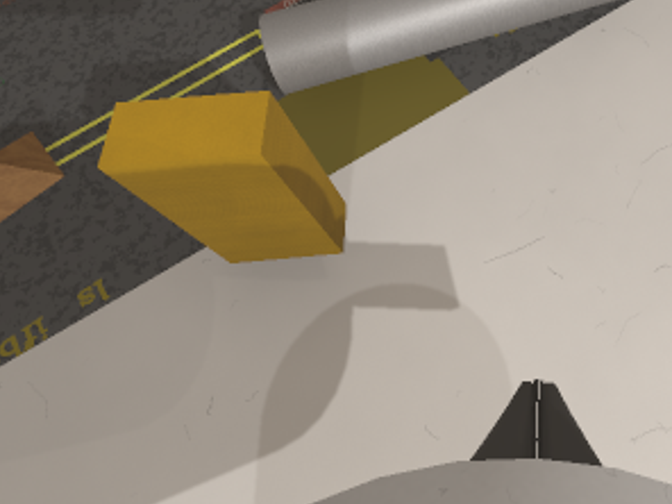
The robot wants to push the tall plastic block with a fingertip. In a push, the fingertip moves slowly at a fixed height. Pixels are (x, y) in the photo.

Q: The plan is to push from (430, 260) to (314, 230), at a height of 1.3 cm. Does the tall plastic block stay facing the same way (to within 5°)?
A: Yes.
